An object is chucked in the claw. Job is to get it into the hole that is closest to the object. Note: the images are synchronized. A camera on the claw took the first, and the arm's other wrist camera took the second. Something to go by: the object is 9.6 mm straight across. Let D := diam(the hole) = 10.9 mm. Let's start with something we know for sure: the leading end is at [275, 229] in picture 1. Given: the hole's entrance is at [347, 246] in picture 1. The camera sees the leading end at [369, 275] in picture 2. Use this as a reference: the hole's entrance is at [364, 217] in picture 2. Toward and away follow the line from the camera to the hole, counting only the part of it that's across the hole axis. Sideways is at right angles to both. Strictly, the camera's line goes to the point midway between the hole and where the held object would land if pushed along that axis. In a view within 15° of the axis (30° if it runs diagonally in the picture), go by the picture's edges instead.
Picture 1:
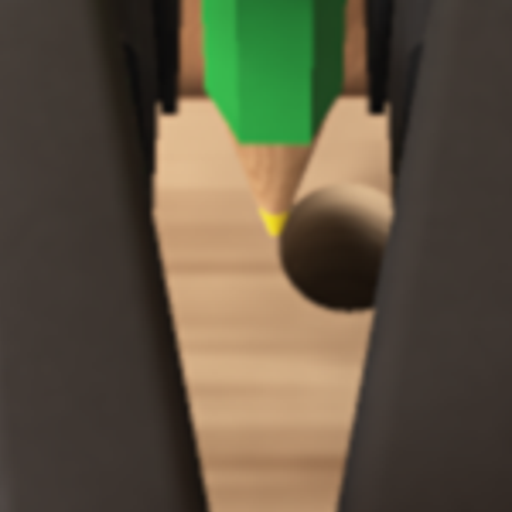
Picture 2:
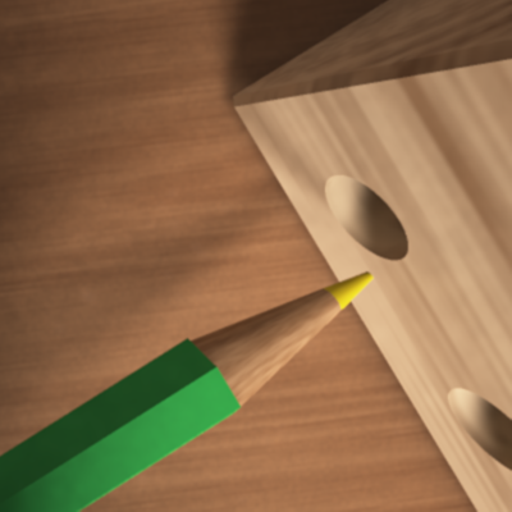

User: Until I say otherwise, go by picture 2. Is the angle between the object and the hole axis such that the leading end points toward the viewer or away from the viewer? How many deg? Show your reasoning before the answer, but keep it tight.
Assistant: If it were straight, the object would be seen about 66° from end-on
It's seen about 65° from end-on
Its rear end leans 66 - 65 = 1° toward the viewer, so its leading end points away from the viewer
So: 1 degree away
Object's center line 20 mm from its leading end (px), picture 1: [274, 96]
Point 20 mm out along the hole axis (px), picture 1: [353, 114]
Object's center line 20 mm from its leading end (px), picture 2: [215, 372]
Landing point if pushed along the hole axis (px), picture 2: [391, 261]
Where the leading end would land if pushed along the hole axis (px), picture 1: [275, 246]
